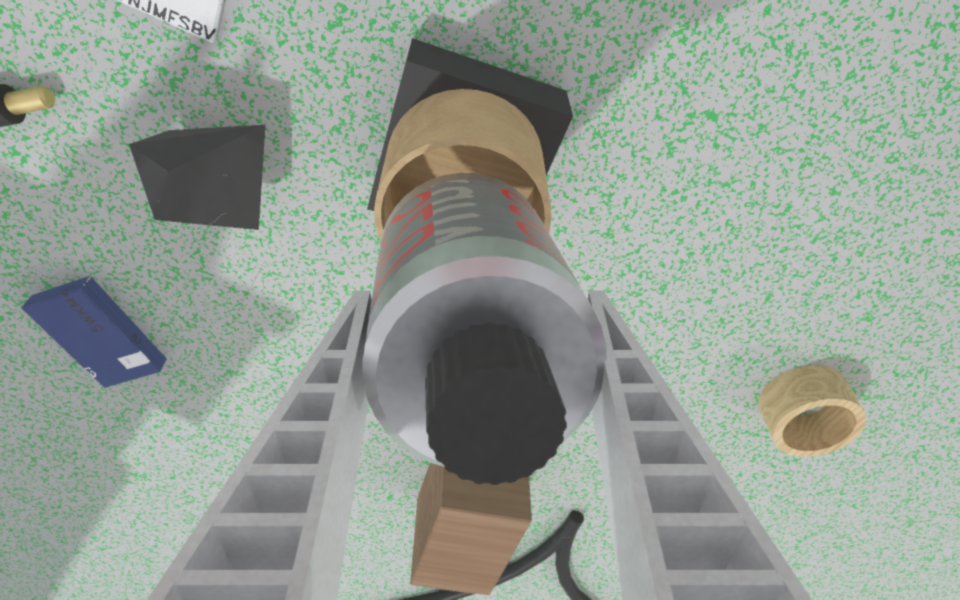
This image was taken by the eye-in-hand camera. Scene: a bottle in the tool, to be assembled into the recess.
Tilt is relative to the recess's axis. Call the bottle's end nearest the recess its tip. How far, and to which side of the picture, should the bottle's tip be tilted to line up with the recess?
4° to the right
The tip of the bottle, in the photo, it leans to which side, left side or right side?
left
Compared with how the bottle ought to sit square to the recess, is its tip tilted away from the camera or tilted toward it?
Away from the camera
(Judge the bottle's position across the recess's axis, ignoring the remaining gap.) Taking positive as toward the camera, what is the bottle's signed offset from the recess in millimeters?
-2.3 mm
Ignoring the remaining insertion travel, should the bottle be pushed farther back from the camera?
No.
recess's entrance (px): [462, 220]
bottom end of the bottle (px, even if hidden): [463, 252]
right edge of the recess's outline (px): [544, 223]
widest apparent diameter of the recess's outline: 164 px
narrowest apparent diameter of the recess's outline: 139 px
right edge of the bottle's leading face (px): [535, 253]
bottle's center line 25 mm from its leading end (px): [472, 299]
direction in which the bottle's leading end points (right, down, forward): [-0.09, -0.41, 0.91]
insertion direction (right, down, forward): [0.00, -0.63, 0.77]
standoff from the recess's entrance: 8.8 mm
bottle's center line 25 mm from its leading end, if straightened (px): [460, 330]
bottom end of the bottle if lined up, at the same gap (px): [462, 243]
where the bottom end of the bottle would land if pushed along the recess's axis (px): [464, 229]
